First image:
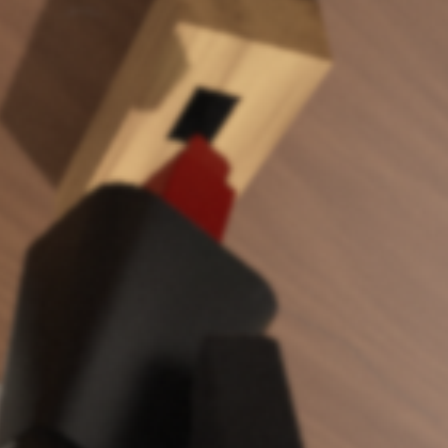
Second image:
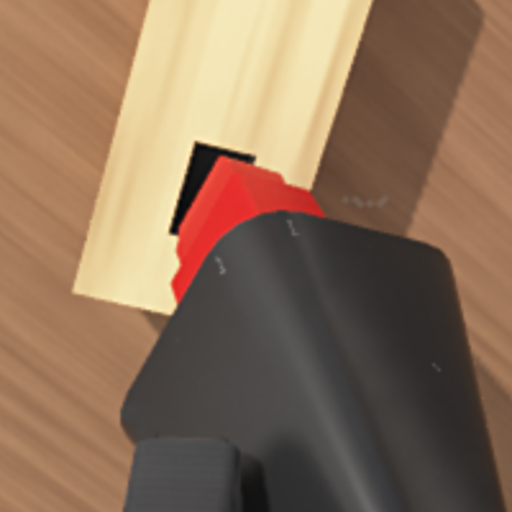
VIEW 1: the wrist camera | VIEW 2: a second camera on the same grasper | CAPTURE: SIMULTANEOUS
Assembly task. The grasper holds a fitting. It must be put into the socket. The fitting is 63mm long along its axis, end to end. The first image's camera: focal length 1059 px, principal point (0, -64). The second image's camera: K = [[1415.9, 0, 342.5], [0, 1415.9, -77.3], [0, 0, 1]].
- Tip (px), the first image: (192, 161)
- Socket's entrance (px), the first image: (202, 118)
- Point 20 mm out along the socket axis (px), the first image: (216, 253)
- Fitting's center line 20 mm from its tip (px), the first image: (145, 279)
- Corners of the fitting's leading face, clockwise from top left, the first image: (160, 166), (197, 134), (226, 157), (188, 188)
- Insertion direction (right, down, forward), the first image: [0.07, -0.63, 0.77]
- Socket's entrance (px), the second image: (211, 195)
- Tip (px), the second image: (220, 196)
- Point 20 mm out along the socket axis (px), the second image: (195, 323)
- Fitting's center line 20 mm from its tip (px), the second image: (288, 342)
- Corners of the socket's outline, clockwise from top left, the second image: (194, 140), (257, 155), (228, 248), (167, 234)
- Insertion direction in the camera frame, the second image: [-0.02, -0.36, 0.93]
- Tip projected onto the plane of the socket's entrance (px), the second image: (223, 170)
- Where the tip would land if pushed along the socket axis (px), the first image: (190, 132)

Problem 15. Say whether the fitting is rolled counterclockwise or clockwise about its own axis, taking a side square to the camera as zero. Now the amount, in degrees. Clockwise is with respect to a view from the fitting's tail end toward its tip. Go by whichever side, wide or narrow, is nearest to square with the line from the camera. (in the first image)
20° clockwise

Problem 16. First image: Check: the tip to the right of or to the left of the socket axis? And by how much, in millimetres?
1.7 mm left

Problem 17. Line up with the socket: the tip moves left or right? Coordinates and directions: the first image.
Right

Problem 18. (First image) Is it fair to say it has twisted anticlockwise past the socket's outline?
No

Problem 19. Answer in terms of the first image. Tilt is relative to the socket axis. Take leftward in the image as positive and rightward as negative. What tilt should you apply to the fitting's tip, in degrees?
18°

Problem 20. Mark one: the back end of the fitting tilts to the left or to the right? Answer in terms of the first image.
left

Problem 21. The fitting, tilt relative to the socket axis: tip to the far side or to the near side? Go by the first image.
Far side

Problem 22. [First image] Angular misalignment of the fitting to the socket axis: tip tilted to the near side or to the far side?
Far side

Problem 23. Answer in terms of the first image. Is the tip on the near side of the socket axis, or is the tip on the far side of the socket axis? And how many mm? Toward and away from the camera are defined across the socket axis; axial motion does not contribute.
2.6 mm to the far side

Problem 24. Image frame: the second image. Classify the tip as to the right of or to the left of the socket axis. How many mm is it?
0.9 mm right

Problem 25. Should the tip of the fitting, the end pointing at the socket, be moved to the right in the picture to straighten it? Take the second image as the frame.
Yes
